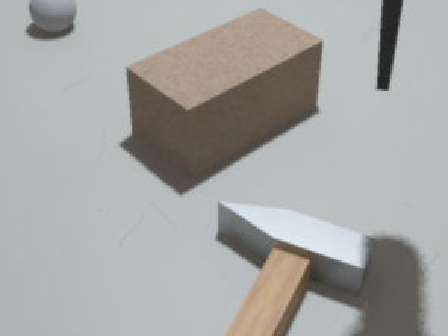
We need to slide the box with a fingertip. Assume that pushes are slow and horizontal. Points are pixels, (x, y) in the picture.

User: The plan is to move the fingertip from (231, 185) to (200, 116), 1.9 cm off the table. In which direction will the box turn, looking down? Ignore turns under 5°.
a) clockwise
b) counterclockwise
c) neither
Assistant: a
